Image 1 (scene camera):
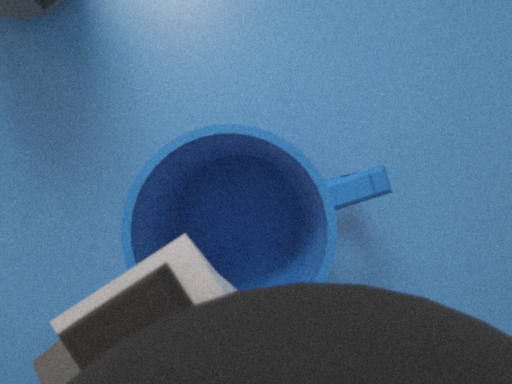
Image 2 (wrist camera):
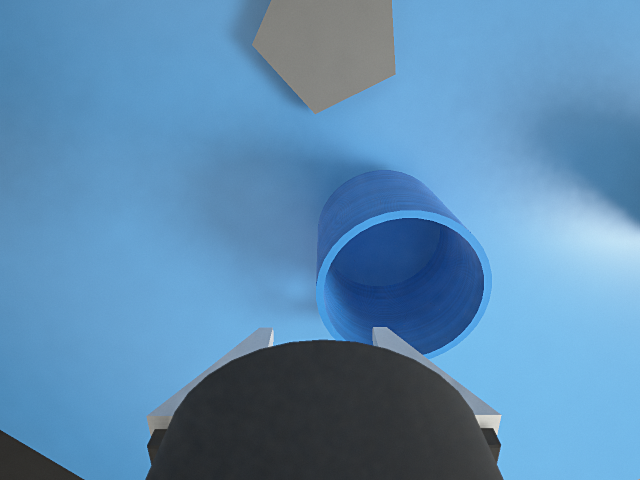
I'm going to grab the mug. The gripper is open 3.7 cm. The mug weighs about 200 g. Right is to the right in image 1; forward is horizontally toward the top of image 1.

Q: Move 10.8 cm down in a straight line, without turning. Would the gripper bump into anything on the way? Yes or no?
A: Yes
